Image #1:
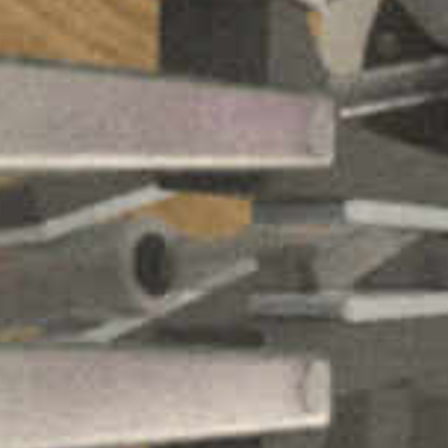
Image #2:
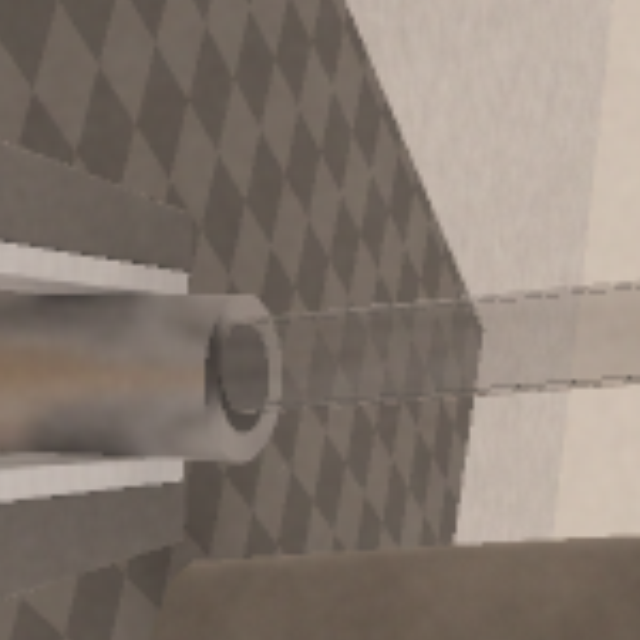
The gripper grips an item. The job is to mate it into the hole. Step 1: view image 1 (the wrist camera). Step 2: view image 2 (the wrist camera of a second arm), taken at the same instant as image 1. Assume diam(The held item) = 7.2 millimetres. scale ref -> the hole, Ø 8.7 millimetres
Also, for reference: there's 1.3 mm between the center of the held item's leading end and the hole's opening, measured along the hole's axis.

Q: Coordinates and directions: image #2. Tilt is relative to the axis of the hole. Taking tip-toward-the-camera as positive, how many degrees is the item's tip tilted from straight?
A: 3 degrees
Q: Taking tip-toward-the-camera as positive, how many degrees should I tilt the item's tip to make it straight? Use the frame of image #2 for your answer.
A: -3 degrees
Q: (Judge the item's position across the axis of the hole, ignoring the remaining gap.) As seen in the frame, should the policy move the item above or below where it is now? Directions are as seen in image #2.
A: Below
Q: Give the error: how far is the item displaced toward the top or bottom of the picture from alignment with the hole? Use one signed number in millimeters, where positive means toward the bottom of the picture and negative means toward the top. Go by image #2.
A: -0.9 mm
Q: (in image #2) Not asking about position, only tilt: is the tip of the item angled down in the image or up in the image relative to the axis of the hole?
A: down
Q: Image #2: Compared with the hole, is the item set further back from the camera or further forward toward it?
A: Further forward
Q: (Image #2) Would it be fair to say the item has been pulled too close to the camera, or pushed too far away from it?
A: pulled
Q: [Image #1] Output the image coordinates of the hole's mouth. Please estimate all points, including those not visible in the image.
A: x=154, y=265
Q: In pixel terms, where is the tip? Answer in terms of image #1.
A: x=179, y=263
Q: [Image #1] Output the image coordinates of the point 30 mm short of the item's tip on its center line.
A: x=378, y=261
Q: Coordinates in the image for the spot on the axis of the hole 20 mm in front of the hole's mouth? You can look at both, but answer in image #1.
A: x=286, y=246
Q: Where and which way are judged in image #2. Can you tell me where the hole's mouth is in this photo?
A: x=244, y=378
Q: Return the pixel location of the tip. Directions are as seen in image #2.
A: x=239, y=366
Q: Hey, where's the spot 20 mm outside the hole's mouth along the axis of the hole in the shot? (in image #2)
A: x=486, y=383
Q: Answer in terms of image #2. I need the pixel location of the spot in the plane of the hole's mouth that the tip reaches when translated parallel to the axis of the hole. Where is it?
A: x=224, y=366
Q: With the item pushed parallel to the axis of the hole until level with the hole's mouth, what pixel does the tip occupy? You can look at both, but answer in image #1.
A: x=170, y=264
